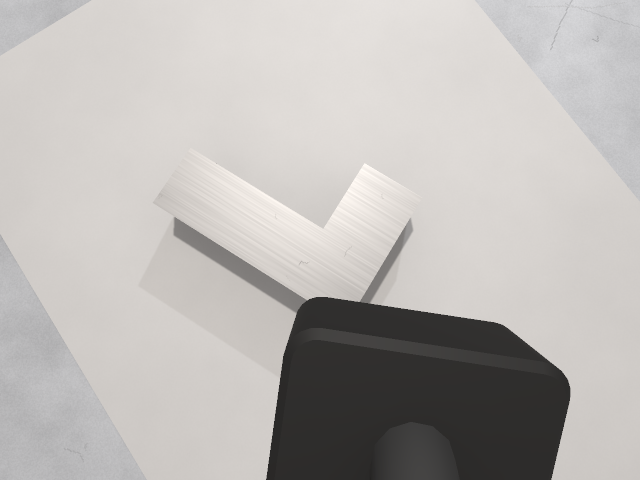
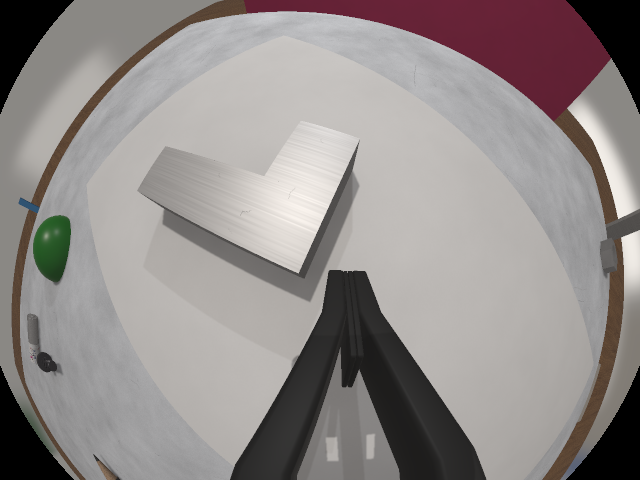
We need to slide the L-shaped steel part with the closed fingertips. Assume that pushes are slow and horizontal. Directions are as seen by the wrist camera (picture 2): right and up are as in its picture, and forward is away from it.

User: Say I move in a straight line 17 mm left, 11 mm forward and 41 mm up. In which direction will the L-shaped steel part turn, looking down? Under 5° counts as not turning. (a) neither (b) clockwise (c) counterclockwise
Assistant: c

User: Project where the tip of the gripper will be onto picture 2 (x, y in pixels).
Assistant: (306, 195)

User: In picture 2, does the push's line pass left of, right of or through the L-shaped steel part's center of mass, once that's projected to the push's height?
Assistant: Right of it
